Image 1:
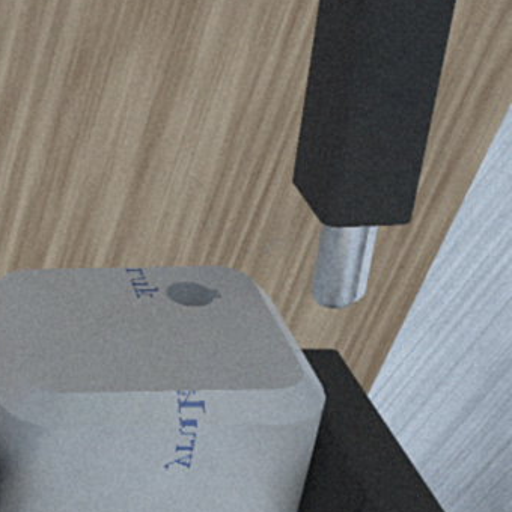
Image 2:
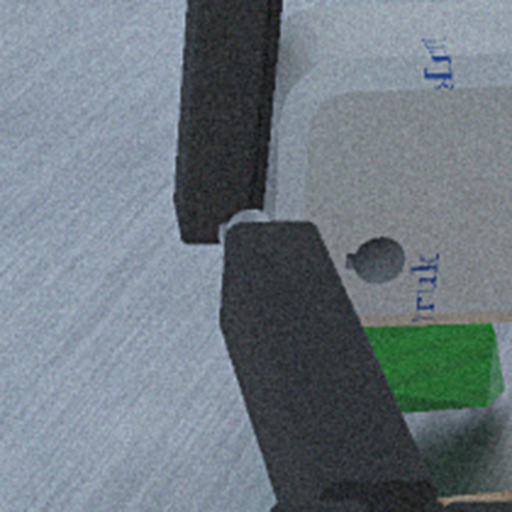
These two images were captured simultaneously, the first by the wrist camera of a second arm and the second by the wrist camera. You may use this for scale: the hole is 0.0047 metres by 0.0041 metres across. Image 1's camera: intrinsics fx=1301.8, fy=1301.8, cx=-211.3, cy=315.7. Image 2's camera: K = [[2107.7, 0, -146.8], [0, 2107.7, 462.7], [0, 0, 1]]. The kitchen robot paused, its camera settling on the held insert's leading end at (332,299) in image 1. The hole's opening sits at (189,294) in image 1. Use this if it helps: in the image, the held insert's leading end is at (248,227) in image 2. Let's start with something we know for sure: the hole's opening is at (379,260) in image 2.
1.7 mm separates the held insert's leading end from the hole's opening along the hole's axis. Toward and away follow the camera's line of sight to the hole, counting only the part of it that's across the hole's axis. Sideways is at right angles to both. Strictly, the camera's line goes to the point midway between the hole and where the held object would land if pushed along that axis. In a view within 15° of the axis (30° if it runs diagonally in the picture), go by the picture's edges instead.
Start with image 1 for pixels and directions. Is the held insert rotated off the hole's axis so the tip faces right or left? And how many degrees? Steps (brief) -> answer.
Tip at (332,299)
20 mm back along its center line: (371,76)
If it were straight, that would be at (385,79)
The difference has a component of 14.1 px left
At about 14.09 px/mm, that's 14.1 / 14.09 = 1.0 mm
Its back end leans asin(1.0 / 20) = 3° that way, so its tip points right
So: right, 3°

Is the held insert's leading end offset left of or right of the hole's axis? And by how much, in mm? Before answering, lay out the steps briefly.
Tip at (332,299), hole at (189,294)
Gap along the axis ≈ 1.7 mm
Pushed straight in, it lands at (328,316)
Its miss has a component of 140.0 px right
Scale that way ≈ 12.18 px/mm
Offset = 140.0 / 12.18 = 11.5 mm
So: right, 11.5 mm

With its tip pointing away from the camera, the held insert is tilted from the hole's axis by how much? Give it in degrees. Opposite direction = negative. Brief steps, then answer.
Tip at (332,299)
20 mm back along its center line: (371,76)
If it were straight, that would be at (385,79)
The difference has a component of 1.6 px away from the camera
At about 4.85 px/mm, that's 1.6 / 4.85 = 0.3 mm
Its back end leans asin(0.3 / 20) = 1° that way, so its tip points towards the camera
So: -1
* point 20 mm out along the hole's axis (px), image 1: (225,82)
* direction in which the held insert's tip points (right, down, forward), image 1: [0.06, 0.85, 0.52]
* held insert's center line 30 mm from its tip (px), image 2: (320,413)
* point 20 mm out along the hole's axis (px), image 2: (428,371)
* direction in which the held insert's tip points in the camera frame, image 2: [0.00, -0.51, 0.86]
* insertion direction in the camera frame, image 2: [0.04, -0.48, 0.87]
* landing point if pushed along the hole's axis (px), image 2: (245,218)

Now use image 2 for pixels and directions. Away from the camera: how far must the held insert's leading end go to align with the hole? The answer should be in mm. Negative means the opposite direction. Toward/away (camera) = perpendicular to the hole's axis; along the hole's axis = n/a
7.7

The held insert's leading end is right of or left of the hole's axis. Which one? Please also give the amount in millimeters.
left, 8.5 mm
